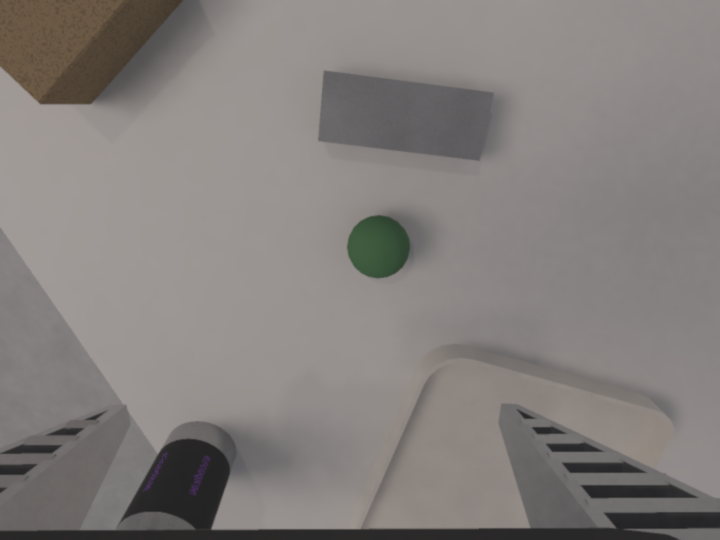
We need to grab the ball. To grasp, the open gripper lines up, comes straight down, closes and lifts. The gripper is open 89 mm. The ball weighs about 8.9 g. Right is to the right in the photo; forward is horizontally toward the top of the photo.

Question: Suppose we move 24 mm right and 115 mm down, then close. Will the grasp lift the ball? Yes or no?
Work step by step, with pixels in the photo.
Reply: Open fingertips: (293, 254) and (476, 255)
Their height above the table: 17 mm
Way in: clear.
The fingers overlap it by 14 mm from their tips.
Width at the pads: 29 mm
Once gripped, the pads press on it about 15° from head-on.
Weight: about 8.9 g
Center of mass: (378, 246), 4 mm horizontally from the middle of where it's gripped
The pads can hold that.
Answer: Yes

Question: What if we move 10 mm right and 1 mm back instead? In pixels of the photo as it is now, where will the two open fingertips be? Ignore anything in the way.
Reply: (169, 416) and (539, 415)

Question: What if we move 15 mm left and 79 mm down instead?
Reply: (185, 285) and (403, 285)
